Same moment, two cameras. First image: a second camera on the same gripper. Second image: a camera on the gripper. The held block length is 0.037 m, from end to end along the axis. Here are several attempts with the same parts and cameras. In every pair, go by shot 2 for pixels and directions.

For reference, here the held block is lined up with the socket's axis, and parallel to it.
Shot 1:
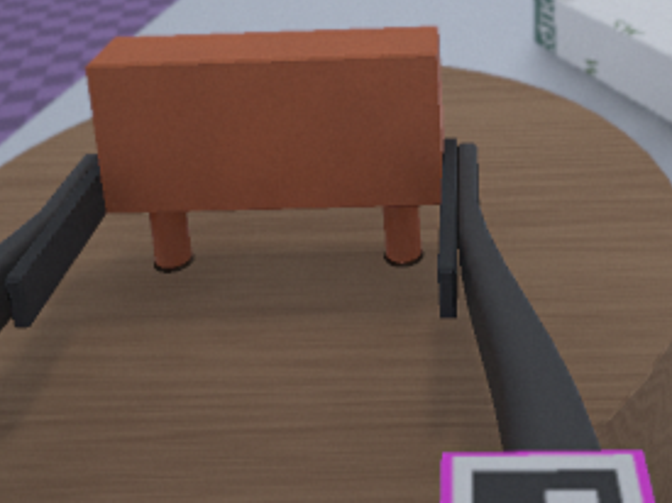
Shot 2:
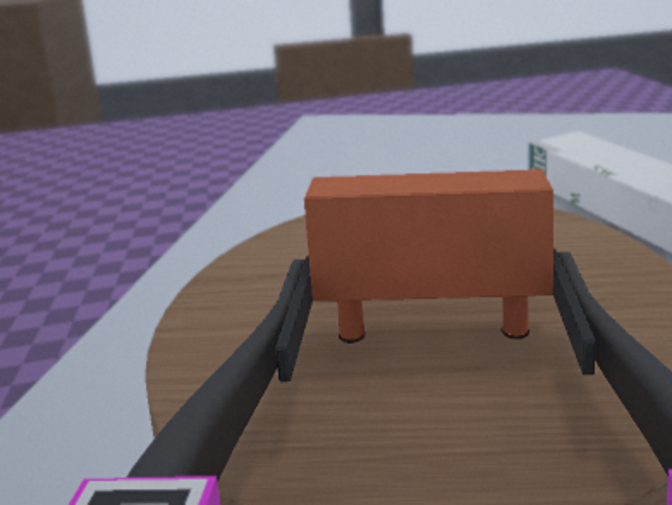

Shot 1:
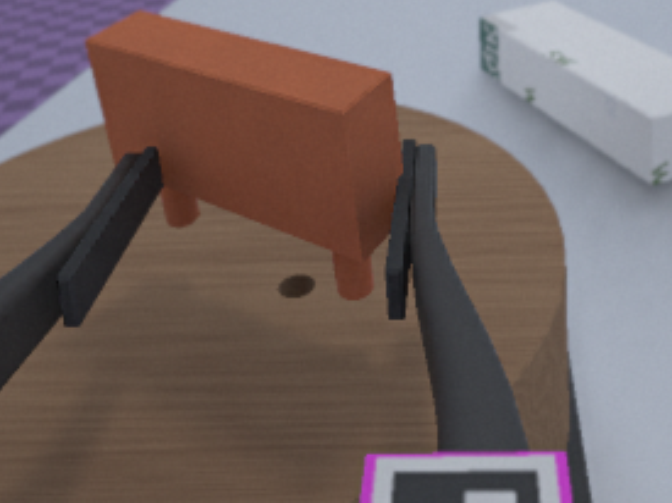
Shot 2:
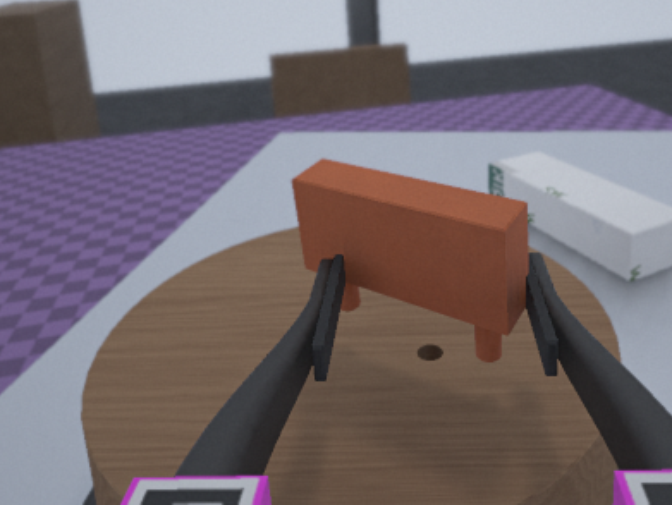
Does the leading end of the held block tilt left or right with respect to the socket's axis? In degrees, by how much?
2.5 degrees right
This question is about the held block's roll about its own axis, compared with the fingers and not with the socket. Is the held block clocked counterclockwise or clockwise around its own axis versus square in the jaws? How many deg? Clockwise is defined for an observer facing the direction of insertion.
30.2 degrees clockwise
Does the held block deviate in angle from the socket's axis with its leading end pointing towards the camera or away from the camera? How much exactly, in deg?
6.8 degrees away
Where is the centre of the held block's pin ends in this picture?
[414, 328]

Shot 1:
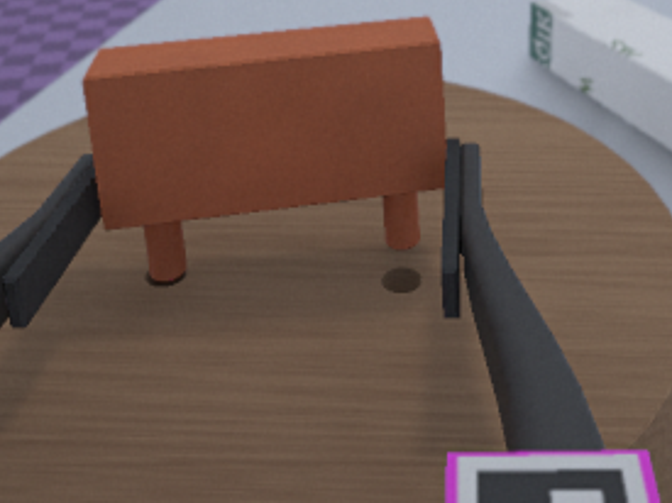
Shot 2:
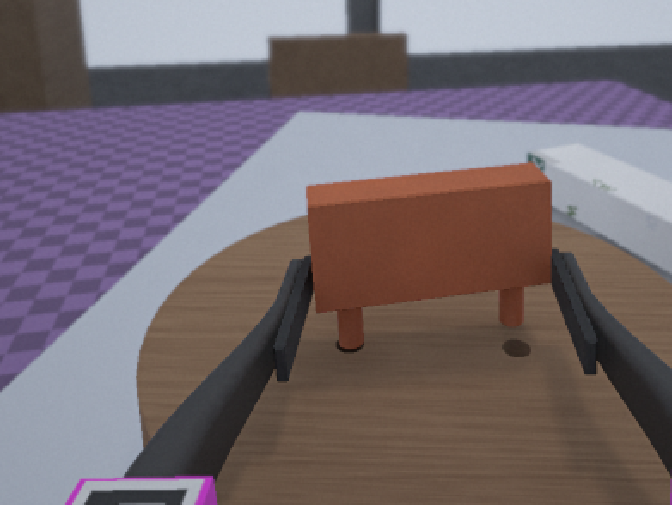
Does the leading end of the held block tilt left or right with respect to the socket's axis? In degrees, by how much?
3.1 degrees right
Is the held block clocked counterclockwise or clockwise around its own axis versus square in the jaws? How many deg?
10.3 degrees counterclockwise
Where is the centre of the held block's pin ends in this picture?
[433, 332]
